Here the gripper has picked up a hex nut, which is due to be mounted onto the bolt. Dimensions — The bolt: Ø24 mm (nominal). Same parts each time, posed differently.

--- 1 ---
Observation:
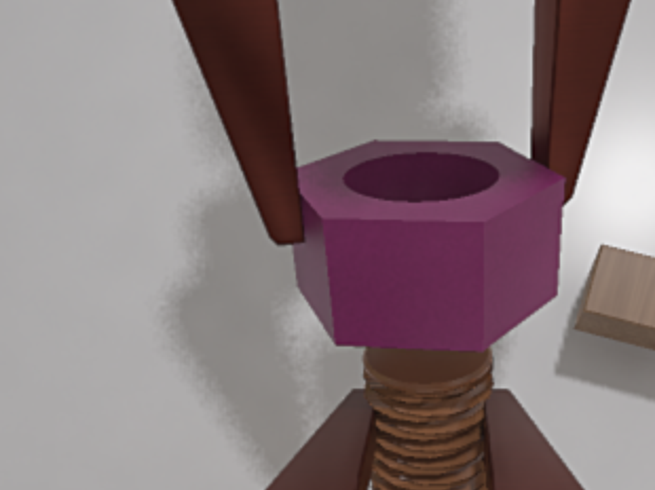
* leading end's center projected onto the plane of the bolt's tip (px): (427, 350)

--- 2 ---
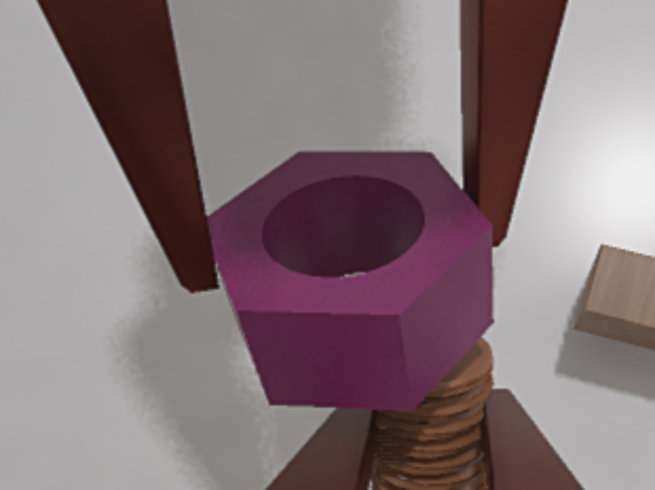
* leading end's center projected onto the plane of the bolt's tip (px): (365, 360)

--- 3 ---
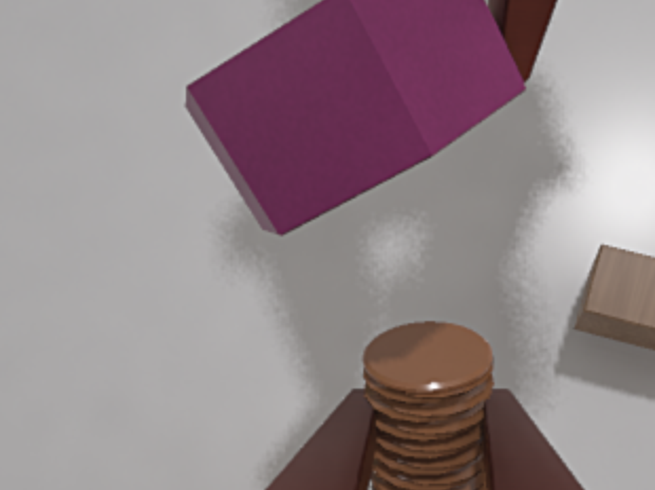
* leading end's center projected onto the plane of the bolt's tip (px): (399, 379)

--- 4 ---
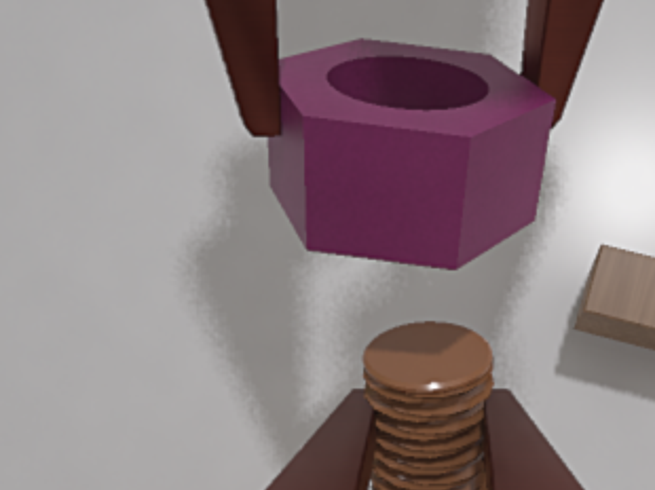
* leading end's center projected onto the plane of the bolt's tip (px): (408, 337)

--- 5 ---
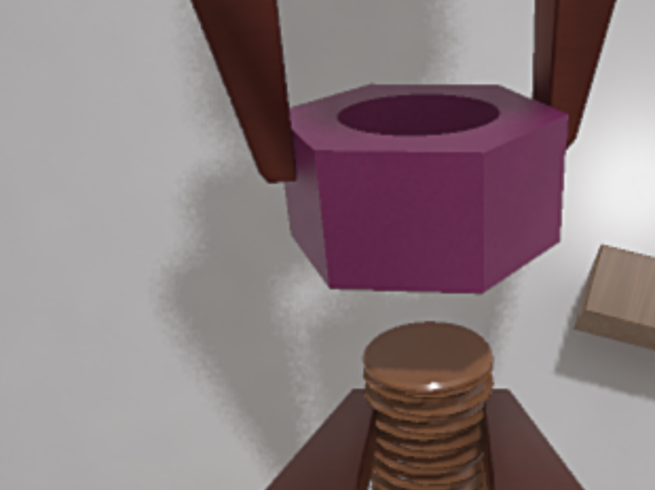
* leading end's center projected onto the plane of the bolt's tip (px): (427, 350)

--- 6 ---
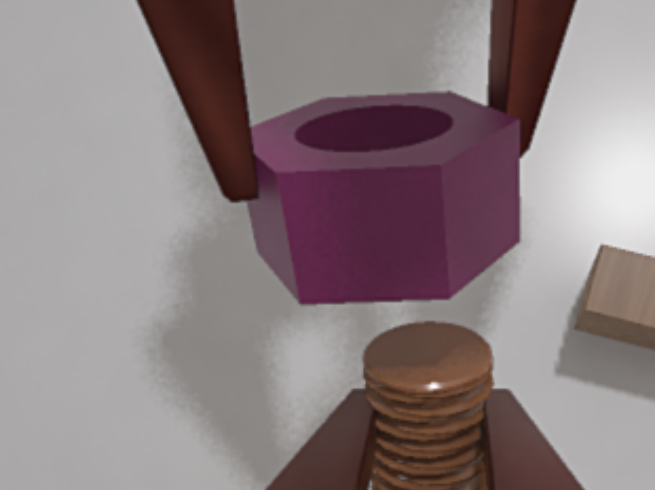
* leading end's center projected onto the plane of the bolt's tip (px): (393, 344)

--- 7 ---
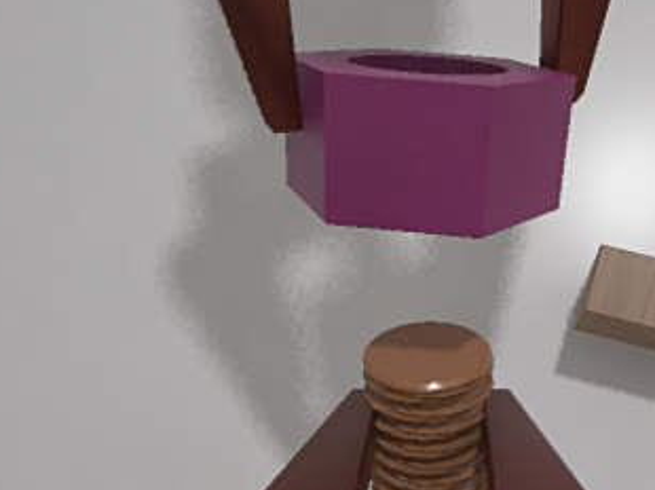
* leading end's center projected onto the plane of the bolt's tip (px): (426, 344)

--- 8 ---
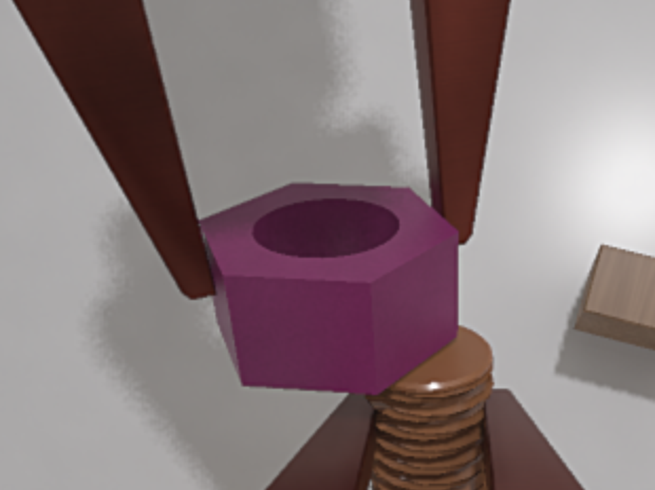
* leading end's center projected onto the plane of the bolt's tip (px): (336, 337)
